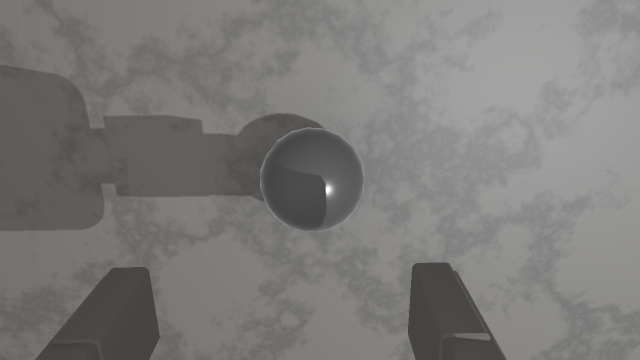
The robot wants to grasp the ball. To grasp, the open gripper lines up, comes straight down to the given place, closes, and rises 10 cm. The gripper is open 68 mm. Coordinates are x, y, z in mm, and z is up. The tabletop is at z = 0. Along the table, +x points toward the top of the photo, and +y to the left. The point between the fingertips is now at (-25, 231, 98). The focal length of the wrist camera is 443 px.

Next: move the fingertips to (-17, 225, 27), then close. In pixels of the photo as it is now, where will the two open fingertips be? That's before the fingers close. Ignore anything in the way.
(226, 182) and (391, 180)

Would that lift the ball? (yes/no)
yes

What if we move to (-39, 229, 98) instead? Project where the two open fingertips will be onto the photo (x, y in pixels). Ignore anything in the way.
(169, 346) and (414, 343)

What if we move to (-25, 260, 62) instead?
(105, 241) and (304, 239)
